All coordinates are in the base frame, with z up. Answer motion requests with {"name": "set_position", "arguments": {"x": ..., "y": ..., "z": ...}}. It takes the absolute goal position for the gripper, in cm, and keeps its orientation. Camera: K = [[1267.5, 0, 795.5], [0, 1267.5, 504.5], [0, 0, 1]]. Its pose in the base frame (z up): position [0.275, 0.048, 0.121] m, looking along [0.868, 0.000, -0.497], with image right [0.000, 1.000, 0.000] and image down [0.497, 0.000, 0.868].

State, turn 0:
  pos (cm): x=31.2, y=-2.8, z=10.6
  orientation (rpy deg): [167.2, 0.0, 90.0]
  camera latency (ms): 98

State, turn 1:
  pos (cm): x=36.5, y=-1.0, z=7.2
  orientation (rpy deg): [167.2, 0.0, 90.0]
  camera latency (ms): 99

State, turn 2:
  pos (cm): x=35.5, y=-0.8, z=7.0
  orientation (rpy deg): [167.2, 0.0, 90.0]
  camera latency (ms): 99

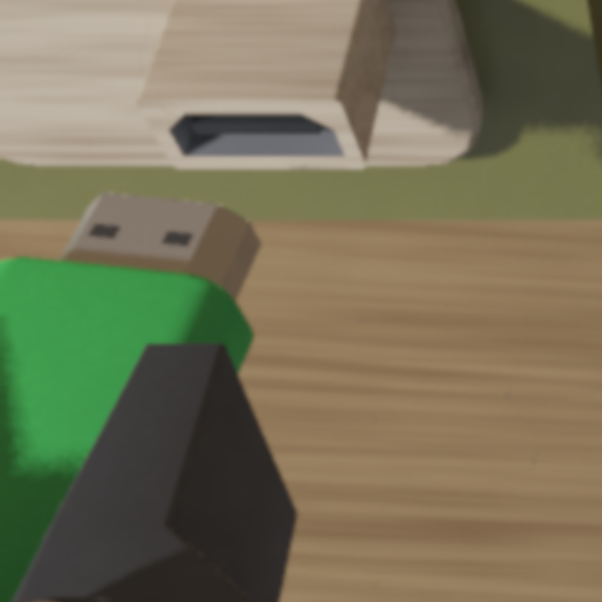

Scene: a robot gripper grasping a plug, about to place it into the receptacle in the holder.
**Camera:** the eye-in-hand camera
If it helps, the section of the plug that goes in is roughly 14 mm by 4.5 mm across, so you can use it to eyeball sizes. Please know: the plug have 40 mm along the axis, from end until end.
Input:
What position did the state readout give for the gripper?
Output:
x=35.5, y=-0.8, z=7.0

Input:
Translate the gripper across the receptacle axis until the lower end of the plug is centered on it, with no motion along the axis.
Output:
{"name": "set_position", "arguments": {"x": 35.7, "y": -0.4, "z": 7.0}}

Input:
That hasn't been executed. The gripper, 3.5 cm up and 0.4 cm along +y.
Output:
{"name": "set_position", "arguments": {"x": 35.5, "y": -0.4, "z": 10.5}}

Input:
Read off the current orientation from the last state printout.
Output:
[167.2, 0.0, 90.0]

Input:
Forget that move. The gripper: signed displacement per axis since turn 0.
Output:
x=4.3, y=2.0, z=-3.6
